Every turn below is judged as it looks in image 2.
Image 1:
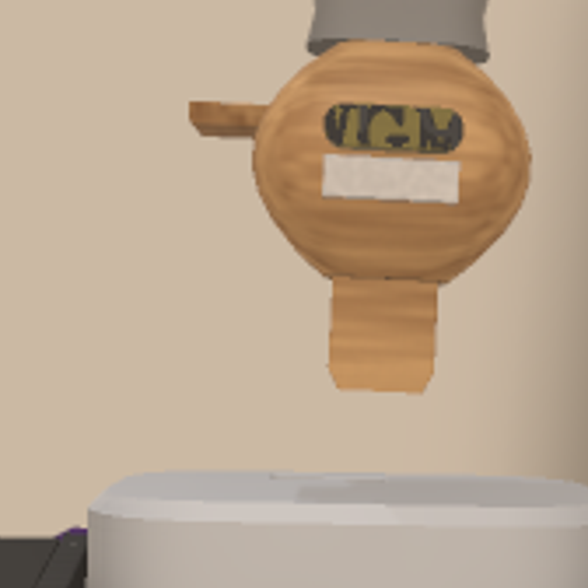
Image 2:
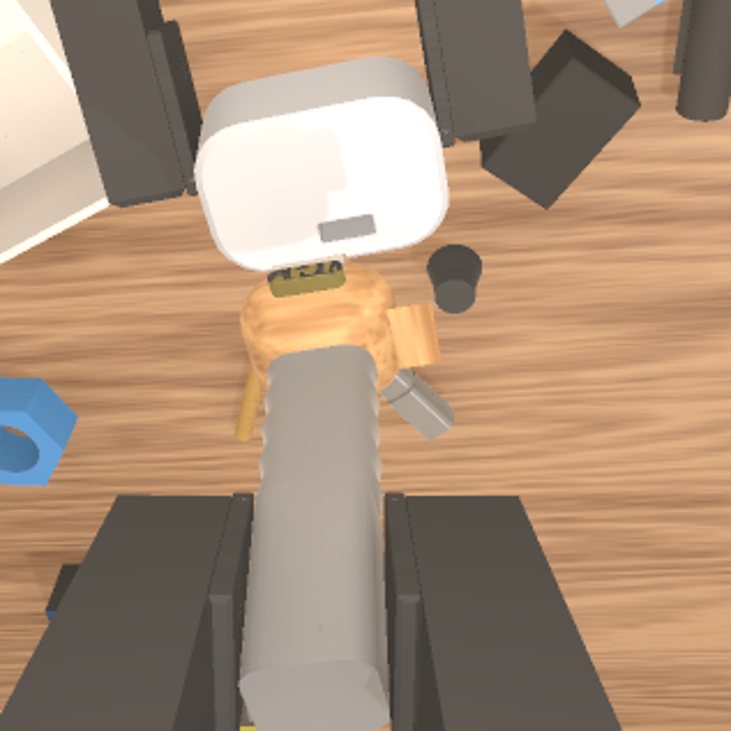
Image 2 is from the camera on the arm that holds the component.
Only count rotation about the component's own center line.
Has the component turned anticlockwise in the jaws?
Yes
